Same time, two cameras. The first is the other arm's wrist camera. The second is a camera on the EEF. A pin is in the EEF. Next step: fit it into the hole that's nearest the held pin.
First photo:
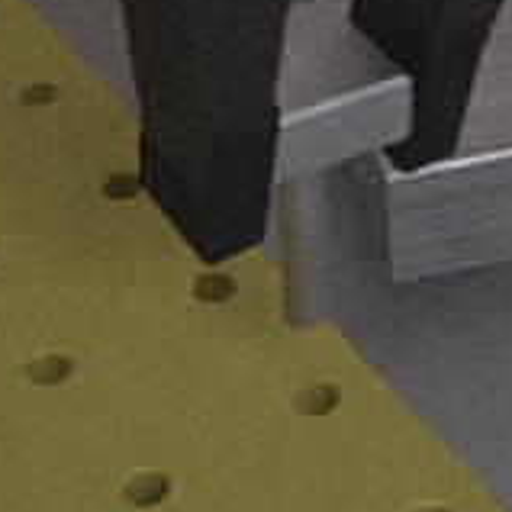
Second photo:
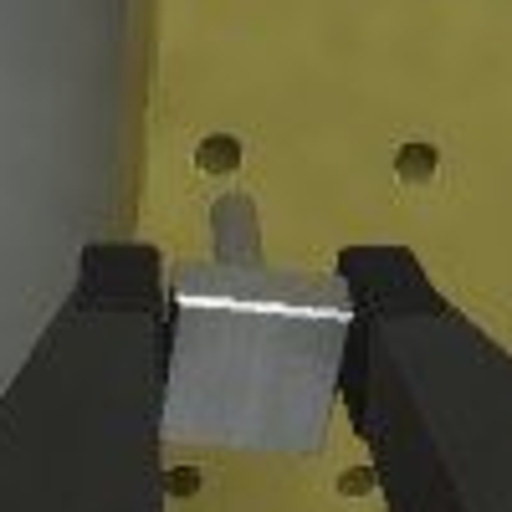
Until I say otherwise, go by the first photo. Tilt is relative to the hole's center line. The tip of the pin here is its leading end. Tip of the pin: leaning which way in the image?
Left

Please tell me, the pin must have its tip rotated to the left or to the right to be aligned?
To the right.

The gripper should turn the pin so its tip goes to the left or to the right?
So the tip goes to the right.

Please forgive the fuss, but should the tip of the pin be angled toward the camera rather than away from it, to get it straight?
No
